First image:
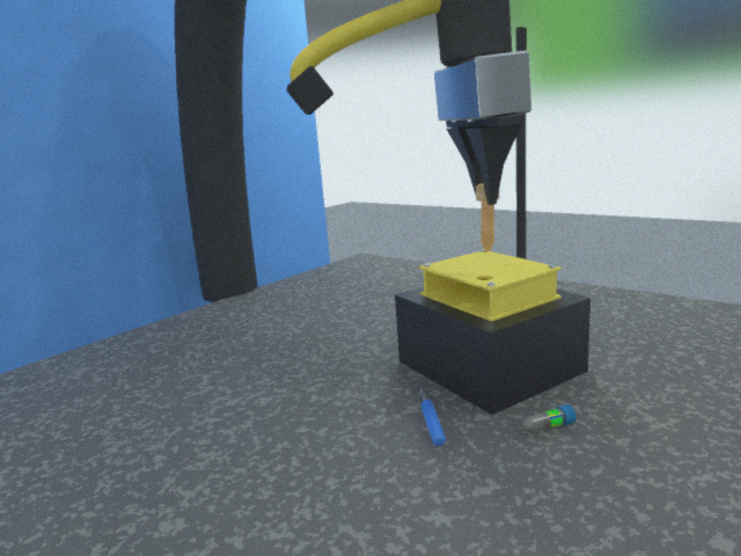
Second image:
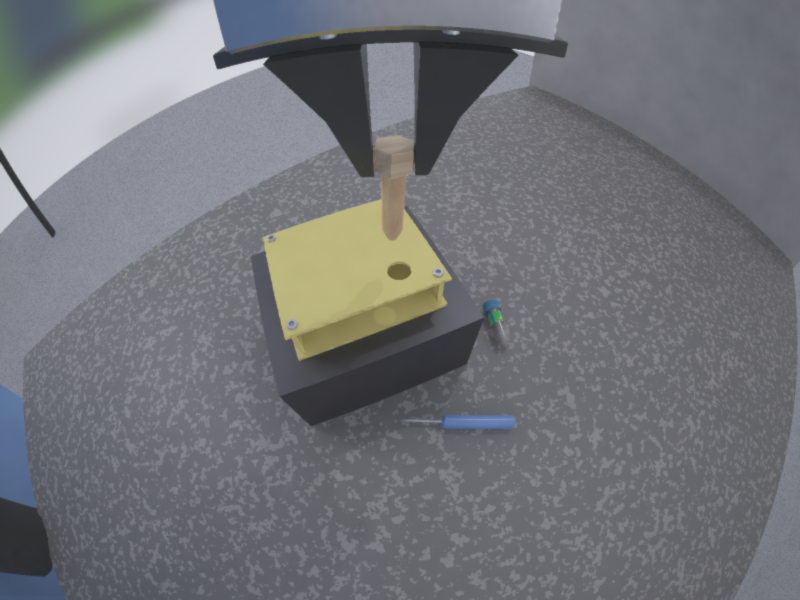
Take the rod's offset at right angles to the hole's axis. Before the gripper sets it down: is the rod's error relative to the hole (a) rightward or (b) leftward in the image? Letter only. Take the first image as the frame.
a

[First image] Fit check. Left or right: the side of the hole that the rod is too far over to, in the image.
Right

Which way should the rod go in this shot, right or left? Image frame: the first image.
It should go left.

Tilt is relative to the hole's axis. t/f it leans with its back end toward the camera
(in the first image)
true

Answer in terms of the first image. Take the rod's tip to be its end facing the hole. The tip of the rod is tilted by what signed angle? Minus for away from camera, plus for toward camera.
-3°

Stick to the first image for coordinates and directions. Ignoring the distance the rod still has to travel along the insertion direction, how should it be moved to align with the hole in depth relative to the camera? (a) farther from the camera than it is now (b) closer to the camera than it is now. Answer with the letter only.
b

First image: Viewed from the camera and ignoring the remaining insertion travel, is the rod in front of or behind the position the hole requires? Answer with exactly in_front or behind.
behind
